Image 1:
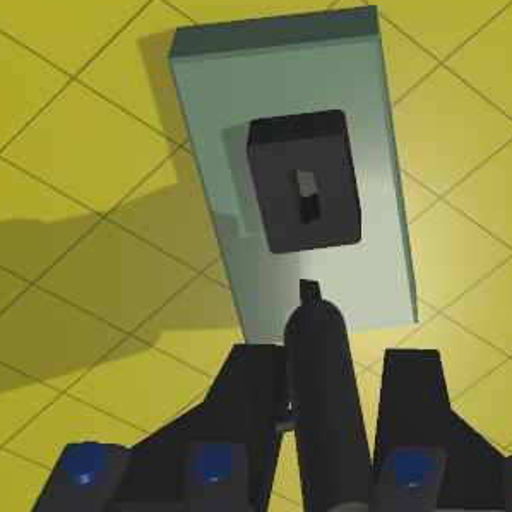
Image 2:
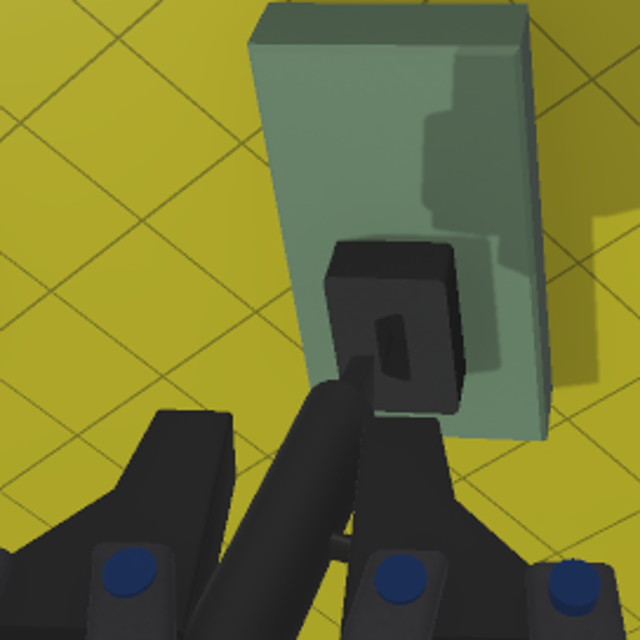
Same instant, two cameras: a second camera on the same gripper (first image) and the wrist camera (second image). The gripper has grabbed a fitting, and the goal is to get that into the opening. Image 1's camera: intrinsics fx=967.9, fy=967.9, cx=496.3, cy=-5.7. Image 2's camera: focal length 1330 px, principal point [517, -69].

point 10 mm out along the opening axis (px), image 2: [376, 412]
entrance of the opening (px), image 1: [305, 196]
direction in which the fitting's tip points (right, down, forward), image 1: [-0.28, -0.49, 0.83]
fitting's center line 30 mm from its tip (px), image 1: [338, 486]

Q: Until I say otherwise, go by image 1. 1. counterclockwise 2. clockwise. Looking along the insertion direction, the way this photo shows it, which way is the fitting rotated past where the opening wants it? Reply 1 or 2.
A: 2

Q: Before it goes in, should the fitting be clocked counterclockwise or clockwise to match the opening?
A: counterclockwise
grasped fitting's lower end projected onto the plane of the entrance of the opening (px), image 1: [313, 236]
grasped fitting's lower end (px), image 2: [362, 385]
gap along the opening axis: 13.7 mm

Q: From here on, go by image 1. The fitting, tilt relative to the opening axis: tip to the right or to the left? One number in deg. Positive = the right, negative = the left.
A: -9

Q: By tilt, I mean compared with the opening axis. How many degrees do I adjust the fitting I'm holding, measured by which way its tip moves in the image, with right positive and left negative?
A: 9°
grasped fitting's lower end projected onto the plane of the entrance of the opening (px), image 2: [385, 296]
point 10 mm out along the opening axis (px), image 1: [302, 242]

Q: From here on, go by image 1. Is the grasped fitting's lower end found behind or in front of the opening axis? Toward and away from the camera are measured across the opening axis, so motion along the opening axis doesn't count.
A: behind

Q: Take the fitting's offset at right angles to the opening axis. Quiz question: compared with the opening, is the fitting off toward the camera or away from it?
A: Away from it
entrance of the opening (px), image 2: [392, 347]
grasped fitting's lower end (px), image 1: [309, 302]
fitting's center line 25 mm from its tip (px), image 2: [267, 582]

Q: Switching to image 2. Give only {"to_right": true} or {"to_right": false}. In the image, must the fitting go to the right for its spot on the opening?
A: {"to_right": true}

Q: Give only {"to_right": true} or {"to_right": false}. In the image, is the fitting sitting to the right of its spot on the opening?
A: {"to_right": false}
